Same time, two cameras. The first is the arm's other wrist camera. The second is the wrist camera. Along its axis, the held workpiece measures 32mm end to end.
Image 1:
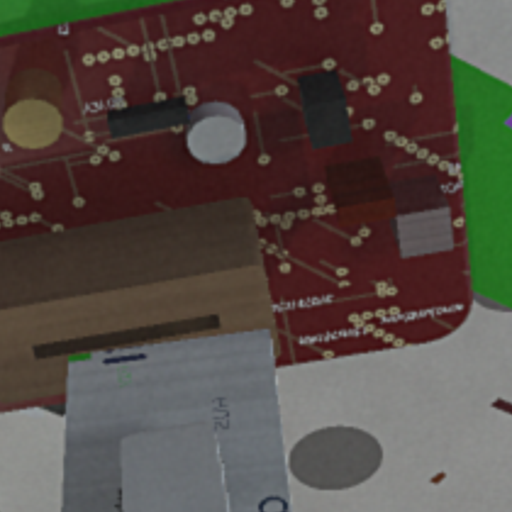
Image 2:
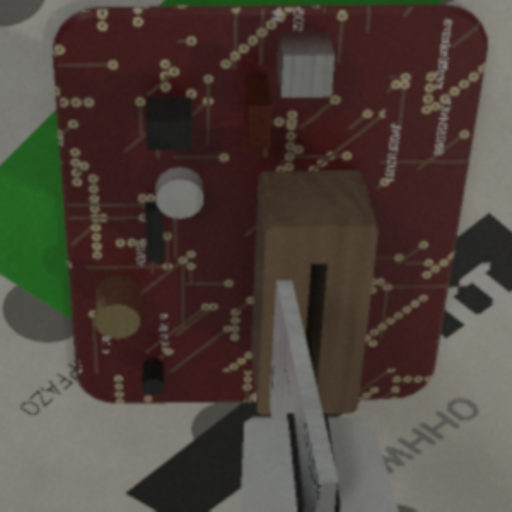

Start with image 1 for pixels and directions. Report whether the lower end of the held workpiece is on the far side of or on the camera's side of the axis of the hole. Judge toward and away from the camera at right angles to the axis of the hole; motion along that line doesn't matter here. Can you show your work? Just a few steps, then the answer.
Image 1: leading end at (169, 347), hole at (125, 336)
Image 2: leading end at (279, 342), hole at (314, 326)
Let g be the gap along the axis, d the offset away from image 1's camera, and s the offset to the right in image 1
s ≈ 5.2 mm
In image 1 it looks 1.4 mm out along the axis: 0.69 g + 0.72 d - 0.02 s = 1.4
In image 2 it looks -5.2 mm across the axis (right is positive): 0.94 d + 0.33 s = -5.2
Solving: g = 9.9 mm, d = -7.4 mm
Answer: Camera's side
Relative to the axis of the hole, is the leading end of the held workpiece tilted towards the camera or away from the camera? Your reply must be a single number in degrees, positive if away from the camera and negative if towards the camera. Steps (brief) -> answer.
Leading end at (169, 347)
10 mm back along its center line: (171, 414)
If it were straight, that would be at (175, 410)
The difference has a component of 4.3 px away from the camera
At about 6.33 px/mm, that's 4.3 / 6.33 = 0.7 mm
Its rear end leans asin(0.7 / 10) = 4° that way, so its leading end points towards the camera
Answer: -4
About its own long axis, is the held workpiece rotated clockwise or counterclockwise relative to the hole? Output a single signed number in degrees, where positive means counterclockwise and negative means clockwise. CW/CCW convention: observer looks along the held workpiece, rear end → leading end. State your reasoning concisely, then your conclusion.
Across its leading end, its midline runs from (70, 360) to (270, 333)
Matched to the hole, that would run from (70, 360) to (270, 333)
So it's rolled about 0°
Answer: 0
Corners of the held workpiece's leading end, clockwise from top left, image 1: (68, 354), (268, 327), (271, 339), (72, 366)
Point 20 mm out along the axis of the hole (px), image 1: (132, 459)
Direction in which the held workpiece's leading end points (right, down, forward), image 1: [0.05, -0.59, 0.81]
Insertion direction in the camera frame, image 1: [0.01, -0.53, 0.85]
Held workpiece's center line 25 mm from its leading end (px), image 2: (310, 495)
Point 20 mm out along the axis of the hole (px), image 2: (331, 428)
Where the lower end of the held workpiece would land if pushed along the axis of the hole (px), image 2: (273, 295)
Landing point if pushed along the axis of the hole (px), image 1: (163, 291)
